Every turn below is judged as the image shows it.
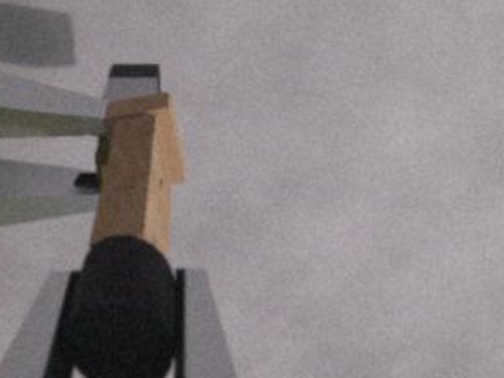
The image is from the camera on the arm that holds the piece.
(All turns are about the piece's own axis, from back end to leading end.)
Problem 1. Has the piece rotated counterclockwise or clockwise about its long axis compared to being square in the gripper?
Counterclockwise
